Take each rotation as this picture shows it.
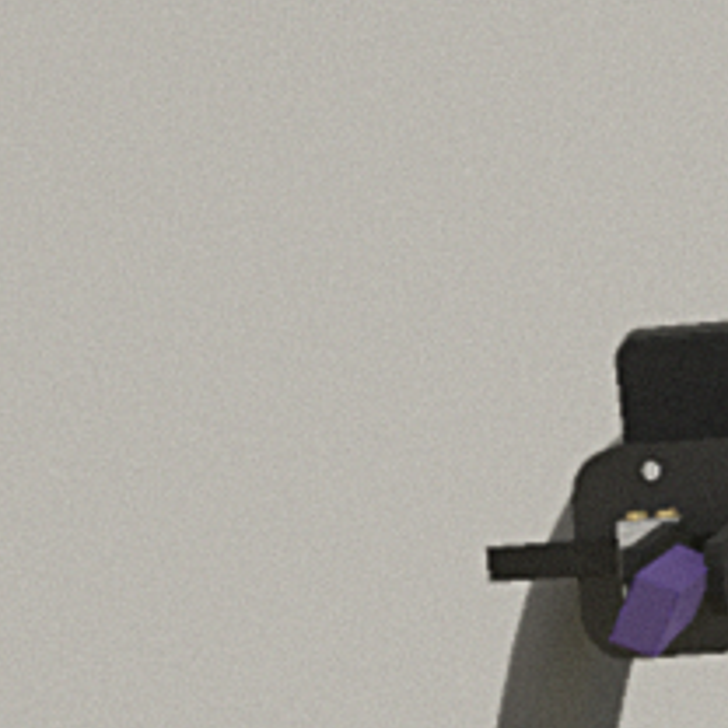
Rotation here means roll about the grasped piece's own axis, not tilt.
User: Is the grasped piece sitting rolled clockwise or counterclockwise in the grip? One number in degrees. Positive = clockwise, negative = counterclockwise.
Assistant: +27

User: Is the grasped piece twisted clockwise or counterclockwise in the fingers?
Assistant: clockwise
